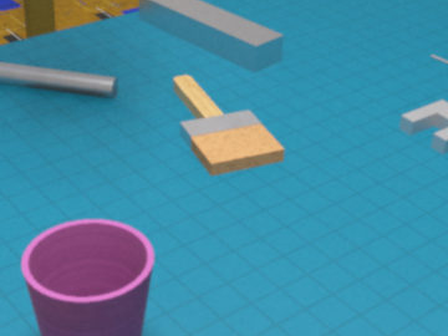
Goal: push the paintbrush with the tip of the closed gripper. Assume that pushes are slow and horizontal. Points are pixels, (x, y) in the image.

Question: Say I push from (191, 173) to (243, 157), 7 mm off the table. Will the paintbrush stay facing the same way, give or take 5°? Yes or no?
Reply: No
